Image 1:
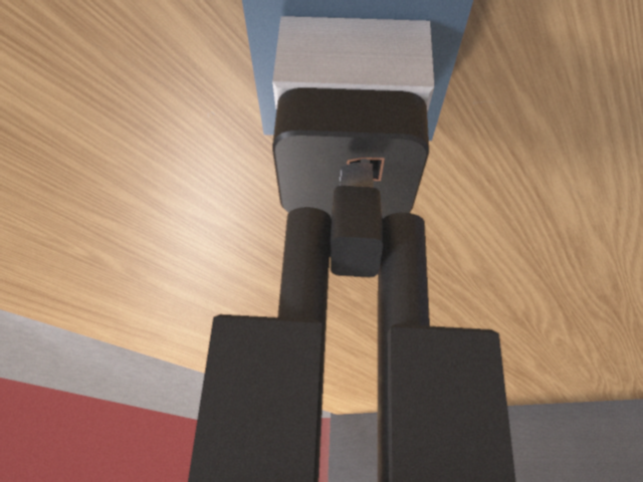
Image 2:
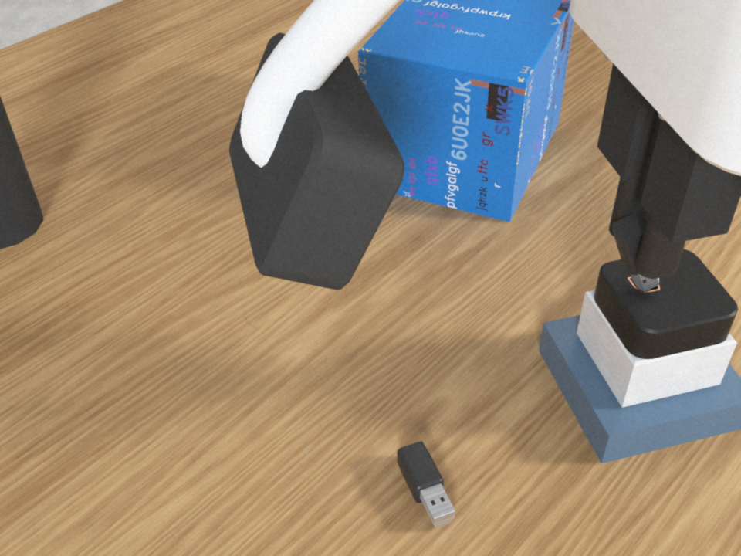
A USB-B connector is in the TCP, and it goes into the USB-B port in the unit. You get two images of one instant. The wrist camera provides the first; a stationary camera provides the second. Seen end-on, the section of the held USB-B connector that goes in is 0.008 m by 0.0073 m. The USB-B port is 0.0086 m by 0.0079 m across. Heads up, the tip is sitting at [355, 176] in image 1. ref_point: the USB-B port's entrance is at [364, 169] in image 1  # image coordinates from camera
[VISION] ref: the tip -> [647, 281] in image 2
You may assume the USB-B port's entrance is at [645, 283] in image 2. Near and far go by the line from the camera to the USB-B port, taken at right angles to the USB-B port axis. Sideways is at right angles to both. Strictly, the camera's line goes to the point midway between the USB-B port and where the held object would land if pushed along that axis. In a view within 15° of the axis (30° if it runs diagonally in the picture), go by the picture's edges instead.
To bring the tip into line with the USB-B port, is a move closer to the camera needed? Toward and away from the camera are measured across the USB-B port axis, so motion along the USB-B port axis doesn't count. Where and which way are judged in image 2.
no

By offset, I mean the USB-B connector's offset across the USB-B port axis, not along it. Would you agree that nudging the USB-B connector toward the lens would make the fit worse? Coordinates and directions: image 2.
Yes

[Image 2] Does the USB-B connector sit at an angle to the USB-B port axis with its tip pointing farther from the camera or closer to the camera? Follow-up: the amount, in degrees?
15° farther

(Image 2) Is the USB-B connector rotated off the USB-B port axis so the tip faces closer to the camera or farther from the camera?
farther

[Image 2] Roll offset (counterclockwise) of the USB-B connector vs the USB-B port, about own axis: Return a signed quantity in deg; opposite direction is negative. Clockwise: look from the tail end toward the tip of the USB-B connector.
-2

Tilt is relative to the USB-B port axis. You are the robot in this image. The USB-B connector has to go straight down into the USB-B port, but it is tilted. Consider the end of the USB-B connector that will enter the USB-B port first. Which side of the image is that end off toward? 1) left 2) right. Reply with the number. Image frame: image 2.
2

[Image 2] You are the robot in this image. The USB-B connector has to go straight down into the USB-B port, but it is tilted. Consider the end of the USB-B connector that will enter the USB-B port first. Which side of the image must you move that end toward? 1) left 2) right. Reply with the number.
1

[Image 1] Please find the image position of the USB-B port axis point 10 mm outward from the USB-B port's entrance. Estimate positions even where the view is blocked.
[364, 203]

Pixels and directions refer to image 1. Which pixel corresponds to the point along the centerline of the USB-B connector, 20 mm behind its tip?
[355, 226]

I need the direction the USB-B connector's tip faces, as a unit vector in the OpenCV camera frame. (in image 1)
[0.05, -0.63, 0.77]

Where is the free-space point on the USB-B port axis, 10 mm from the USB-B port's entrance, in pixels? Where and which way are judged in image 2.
[651, 262]

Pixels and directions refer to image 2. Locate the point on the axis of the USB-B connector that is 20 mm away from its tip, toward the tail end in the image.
[636, 246]

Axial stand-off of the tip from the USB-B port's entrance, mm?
3.2 mm

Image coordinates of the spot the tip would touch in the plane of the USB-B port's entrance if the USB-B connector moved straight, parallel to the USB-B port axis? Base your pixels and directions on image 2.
[645, 288]

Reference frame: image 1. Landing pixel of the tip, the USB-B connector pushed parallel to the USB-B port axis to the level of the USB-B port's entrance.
[355, 165]

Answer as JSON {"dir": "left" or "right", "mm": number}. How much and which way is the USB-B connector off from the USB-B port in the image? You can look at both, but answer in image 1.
{"dir": "left", "mm": 2.2}

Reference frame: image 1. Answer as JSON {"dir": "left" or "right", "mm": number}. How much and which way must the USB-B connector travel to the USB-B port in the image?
{"dir": "right", "mm": 2.2}
